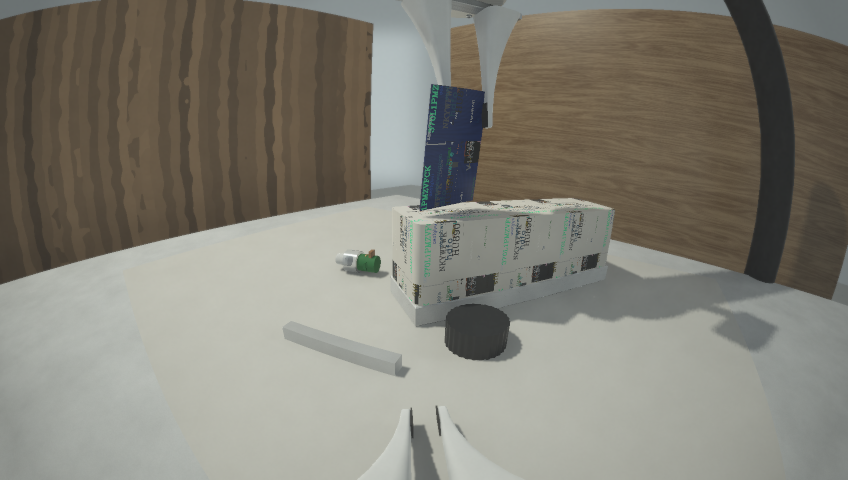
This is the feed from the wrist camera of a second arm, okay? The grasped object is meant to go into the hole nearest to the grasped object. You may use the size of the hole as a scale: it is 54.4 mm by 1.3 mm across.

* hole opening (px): [441, 209]
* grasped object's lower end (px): [447, 205]
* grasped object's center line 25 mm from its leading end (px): [451, 172]
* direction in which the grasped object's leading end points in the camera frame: [-0.09, 0.90, 0.43]
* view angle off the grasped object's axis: 71°
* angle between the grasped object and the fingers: 15°
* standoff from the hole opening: 5.4 mm
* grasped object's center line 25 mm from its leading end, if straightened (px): [449, 171]
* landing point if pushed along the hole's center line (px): [447, 212]

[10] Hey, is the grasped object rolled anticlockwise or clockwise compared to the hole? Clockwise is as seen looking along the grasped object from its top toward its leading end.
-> anticlockwise

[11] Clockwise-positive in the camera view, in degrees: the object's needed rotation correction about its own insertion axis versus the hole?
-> 18°

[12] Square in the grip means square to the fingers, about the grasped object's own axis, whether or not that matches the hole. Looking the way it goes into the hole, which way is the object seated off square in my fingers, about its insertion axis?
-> Counterclockwise

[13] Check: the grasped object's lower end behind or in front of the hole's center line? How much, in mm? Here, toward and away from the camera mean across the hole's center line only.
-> Can't tell exactly from this view: probably between 15.0 mm in front and 1.0 mm behind. A closer look or another angle would help.

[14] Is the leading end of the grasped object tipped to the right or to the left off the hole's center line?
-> left

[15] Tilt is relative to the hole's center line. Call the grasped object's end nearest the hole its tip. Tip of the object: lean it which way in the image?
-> Right

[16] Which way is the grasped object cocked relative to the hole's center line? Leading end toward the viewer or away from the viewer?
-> away

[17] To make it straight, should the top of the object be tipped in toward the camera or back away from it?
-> It should be tipped 8 degrees back away from the camera.
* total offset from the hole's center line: 10.2 mm
